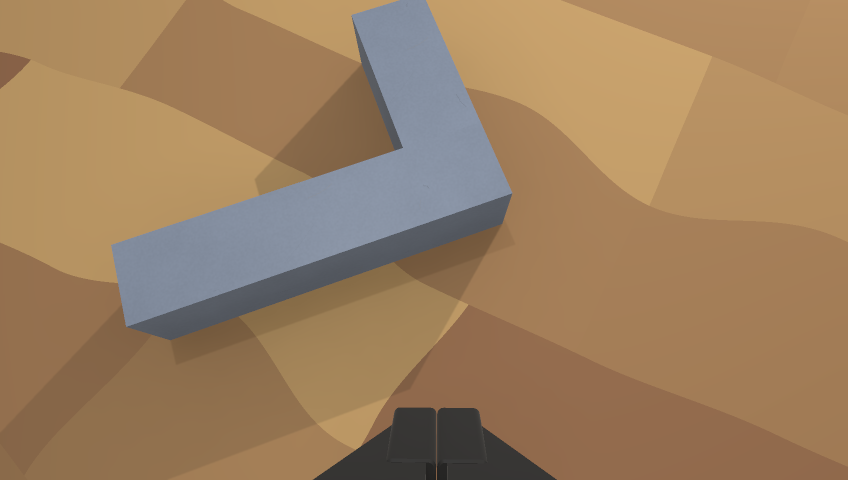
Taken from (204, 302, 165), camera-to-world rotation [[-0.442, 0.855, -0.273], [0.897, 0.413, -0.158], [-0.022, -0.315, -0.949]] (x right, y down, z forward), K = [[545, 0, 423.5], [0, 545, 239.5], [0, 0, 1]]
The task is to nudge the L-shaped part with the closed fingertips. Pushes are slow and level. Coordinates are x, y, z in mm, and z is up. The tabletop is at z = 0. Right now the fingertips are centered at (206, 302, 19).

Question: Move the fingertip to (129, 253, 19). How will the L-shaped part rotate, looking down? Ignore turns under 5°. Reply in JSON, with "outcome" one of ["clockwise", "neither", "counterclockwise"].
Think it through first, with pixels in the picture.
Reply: The push goes from (436, 428) to (402, 114).
In the picture, it goes mostly up.
The center of mass is at (353, 185). Projected to the push's height, it's at (349, 175).
The push's line passes right of the center of mass.
Pushing up, right of the center of mass, turns it counterclockwise.
Answer: {"outcome": "counterclockwise"}

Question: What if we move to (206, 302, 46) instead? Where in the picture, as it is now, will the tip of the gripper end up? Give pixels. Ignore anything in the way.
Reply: (436, 430)
